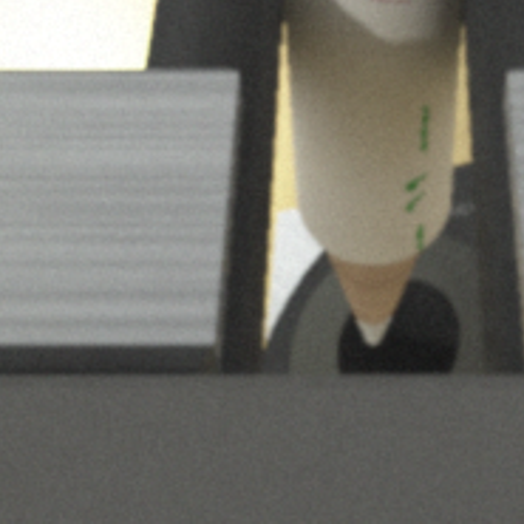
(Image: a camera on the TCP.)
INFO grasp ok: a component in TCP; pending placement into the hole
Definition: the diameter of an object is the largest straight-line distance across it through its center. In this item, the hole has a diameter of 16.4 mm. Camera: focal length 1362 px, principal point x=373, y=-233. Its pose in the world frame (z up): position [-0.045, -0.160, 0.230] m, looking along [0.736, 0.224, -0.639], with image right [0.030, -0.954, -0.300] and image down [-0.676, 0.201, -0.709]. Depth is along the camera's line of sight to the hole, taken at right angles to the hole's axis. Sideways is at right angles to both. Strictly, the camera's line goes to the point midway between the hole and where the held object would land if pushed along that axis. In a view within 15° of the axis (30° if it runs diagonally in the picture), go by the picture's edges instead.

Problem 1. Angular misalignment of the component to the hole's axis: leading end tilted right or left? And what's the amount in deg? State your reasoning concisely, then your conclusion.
Leading end at x=373, y=337
50 mm back along its center line: x=373, y=80
If it were straight, that would be at x=177, y=107
The difference has a component of 164.2 px right
At about 10.93 px/mm, that's 164.2 / 10.93 = 15.0 mm
Its back end leans asin(15.0 / 50) = 17° that way, so its leading end points left
Answer: Left, 17°
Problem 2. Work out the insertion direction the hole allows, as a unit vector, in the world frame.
[0.00, -0.07, -1.00]
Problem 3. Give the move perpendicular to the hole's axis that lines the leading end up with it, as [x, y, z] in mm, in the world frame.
[3.6, 0.7, -0.1]
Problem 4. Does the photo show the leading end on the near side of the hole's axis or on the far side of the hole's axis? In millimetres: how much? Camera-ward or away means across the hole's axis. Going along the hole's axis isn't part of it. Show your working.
Leading end at x=373, y=337, hole at x=397, y=343
Gap along the axis ≈ 9.7 mm
Pushed straight in, it lands at x=402, y=372
Its miss has a component of 24.1 px to the near side
Scale that way ≈ 7.33 px/mm
Offset = 24.1 / 7.33 = 3.3 mm
Answer: Near side, 3.3 mm
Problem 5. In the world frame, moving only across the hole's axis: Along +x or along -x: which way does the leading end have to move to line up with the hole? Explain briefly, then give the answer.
Move right ≈ 1.7 mm, along [0.63, -0.77, 0.06]
Move to the far side ≈ 3.3 mm, along [0.78, 0.63, -0.05]
x: 1.7 × 0.63 + 3.3 × 0.78 = 3.6 mm
Answer: +x
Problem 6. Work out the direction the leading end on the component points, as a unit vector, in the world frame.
[-0.02, 0.30, -0.95]
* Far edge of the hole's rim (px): x=360, y=299
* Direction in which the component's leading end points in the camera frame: [0.00, 0.75, 0.66]
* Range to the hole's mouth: 18.3 cm
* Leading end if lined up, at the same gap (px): x=368, y=308
